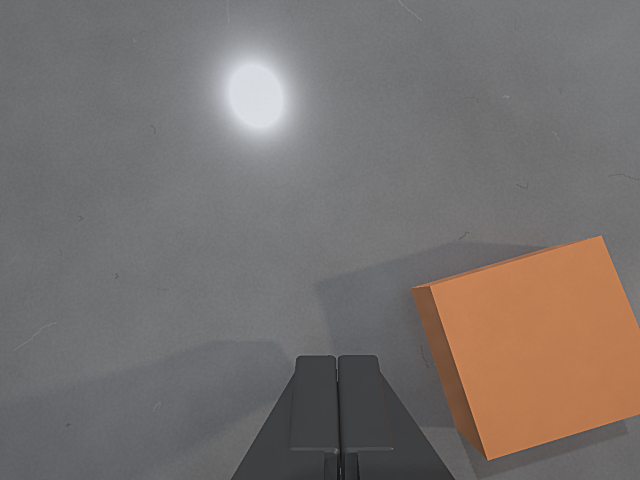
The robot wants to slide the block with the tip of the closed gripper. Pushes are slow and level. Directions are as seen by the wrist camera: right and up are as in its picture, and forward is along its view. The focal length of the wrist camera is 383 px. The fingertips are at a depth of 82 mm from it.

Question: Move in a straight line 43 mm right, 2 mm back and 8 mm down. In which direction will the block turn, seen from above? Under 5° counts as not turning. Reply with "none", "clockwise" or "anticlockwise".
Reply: anticlockwise

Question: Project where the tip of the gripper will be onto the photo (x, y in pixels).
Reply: (541, 419)

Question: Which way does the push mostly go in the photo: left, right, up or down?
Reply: right

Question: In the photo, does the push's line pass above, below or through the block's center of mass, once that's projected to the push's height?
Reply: Below it
